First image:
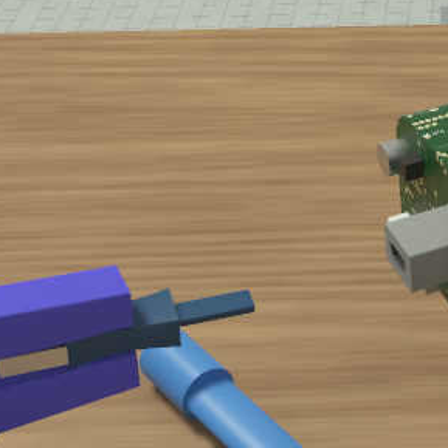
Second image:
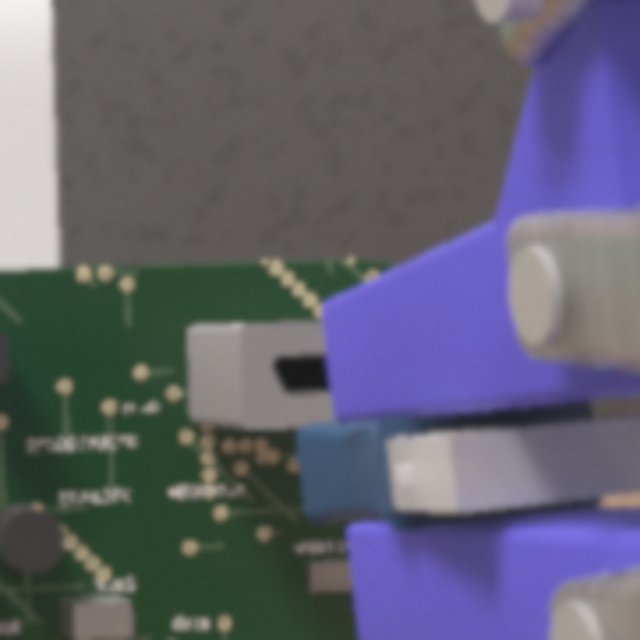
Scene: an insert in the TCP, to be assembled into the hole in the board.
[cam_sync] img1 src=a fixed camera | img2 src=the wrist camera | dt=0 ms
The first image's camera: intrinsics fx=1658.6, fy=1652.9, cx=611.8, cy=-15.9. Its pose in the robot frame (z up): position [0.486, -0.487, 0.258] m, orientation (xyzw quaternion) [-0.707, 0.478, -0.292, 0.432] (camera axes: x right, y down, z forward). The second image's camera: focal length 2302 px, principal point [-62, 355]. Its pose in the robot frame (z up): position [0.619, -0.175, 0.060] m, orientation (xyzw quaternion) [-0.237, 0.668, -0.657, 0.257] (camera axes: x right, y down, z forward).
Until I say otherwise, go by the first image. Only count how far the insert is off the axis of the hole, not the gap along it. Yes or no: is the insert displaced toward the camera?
No
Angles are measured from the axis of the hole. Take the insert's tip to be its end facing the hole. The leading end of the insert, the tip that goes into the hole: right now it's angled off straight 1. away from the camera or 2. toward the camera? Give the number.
2
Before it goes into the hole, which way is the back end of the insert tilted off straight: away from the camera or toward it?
The back end is tilted 3° away from the camera.
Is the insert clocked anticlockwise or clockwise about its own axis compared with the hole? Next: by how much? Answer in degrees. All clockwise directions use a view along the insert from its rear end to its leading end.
4 degrees anticlockwise
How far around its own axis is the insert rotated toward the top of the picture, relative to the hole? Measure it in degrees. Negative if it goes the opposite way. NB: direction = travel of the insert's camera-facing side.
4
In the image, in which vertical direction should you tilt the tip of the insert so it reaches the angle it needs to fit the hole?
Up
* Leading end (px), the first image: [252, 301]
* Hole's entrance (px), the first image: [397, 257]
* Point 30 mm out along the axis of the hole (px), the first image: [253, 302]
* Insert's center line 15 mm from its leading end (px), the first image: [175, 316]
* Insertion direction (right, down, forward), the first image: [0.88, -0.22, 0.43]
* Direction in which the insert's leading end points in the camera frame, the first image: [0.92, -0.13, 0.37]
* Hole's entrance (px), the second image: [318, 374]
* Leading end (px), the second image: [339, 465]
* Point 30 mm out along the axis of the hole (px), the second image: [455, 377]
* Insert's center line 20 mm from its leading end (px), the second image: [414, 464]
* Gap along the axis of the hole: 28.3 mm
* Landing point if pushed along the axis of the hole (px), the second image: [225, 449]
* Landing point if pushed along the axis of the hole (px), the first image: [384, 260]
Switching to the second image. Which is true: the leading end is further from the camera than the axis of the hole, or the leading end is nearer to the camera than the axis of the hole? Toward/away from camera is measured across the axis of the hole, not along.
Nearer
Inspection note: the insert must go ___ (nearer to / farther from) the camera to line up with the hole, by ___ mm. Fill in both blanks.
Farther from, 7.6 mm
